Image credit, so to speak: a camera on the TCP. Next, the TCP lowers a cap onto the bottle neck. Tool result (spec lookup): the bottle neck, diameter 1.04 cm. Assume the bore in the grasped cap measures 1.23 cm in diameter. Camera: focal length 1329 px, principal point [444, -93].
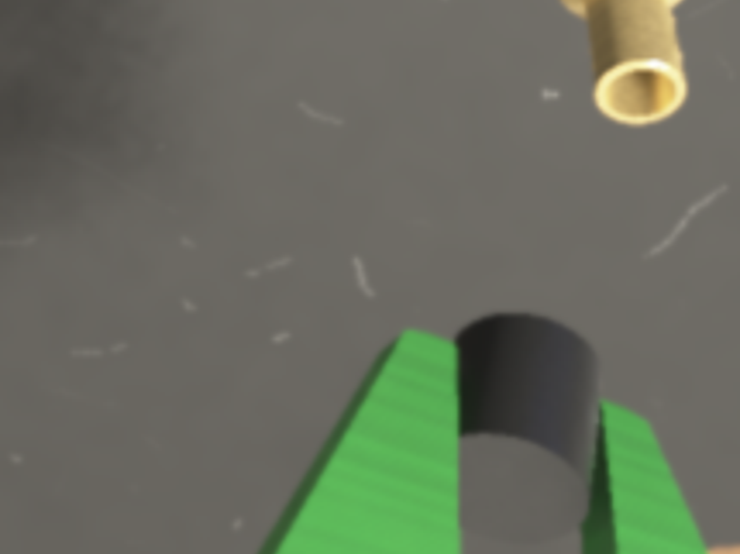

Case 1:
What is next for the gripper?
Swing the cap's tail end 10° to the right and 10° away from the viewer, pivoting on its leading end. Shift the cap 15.2 mm to the right and 2.9 mm toward the viewer. Then slide it straight on.
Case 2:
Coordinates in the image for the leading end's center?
[526, 364]
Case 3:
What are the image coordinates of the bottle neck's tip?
[640, 93]
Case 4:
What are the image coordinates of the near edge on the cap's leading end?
[520, 310]
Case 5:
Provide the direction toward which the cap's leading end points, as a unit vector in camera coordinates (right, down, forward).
[0.19, -0.51, 0.84]
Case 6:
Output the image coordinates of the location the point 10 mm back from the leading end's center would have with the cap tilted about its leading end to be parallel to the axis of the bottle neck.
[531, 460]
